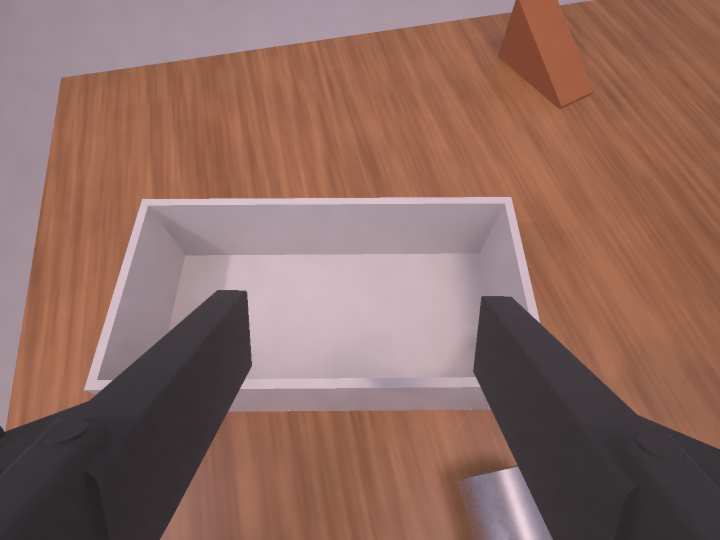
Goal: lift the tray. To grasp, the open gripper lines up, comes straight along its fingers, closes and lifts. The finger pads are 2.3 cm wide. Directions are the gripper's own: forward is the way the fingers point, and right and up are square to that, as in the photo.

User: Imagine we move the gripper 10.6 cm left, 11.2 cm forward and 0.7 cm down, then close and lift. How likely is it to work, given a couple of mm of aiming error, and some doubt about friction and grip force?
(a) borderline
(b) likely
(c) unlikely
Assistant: b
